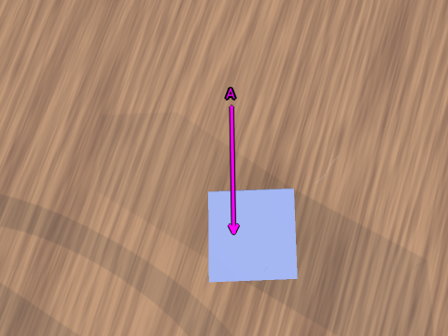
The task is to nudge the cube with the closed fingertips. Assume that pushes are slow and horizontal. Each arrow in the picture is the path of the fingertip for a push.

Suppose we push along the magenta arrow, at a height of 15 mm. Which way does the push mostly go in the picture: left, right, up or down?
down

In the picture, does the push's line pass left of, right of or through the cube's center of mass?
Left of it

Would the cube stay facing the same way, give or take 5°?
No
